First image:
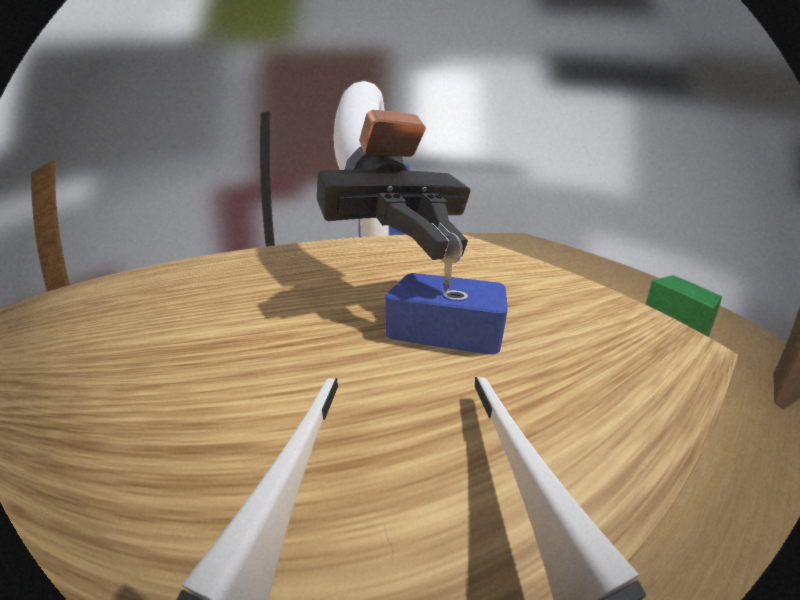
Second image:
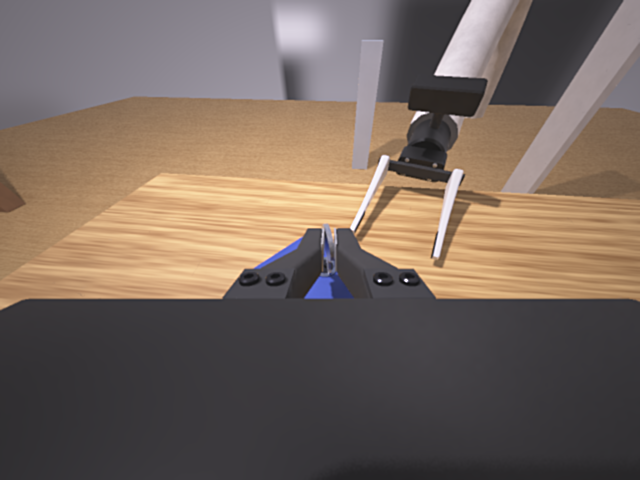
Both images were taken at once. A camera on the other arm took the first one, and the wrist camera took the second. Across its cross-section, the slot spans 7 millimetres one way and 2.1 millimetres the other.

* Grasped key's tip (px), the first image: (445, 290)
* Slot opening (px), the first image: (455, 294)
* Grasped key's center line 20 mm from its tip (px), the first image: (447, 264)
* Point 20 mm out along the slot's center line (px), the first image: (457, 268)
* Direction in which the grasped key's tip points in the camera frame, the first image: [-0.02, 0.94, 0.35]
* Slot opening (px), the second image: (324, 266)
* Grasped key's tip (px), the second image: (329, 273)
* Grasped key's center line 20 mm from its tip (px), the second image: (328, 255)
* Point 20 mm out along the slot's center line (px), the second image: (324, 247)
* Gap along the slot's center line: 1.2 mm
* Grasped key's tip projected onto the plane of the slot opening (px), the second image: (329, 274)
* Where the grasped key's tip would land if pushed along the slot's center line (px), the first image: (445, 292)
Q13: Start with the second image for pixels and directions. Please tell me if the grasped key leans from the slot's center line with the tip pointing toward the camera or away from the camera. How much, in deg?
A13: 1.2° away
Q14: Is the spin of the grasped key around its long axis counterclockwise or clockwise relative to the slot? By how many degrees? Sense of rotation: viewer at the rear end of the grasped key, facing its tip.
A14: Unclear from this view: somewhere between 46.0° clockwise and 13.0° clockwise. A closer look or another angle would help.
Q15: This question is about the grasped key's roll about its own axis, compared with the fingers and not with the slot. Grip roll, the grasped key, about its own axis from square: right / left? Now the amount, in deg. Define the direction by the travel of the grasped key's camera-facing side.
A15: Hard to tell from this view: somewhere between 4.0° right and 37.0° right. A closer look or another angle would help.
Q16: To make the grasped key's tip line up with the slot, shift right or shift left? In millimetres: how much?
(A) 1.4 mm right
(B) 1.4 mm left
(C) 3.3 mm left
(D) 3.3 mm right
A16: C
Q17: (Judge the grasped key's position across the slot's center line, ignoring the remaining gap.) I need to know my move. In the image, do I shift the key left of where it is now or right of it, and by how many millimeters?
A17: Left of it, 3.3 mm
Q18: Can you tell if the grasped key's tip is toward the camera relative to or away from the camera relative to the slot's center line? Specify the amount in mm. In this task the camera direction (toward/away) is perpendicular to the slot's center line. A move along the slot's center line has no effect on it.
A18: 7.8 mm toward
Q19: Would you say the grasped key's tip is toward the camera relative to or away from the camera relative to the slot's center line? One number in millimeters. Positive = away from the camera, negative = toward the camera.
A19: -7.8
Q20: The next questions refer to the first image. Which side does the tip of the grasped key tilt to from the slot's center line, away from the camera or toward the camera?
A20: Toward
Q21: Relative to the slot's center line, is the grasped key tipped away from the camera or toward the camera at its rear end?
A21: Away
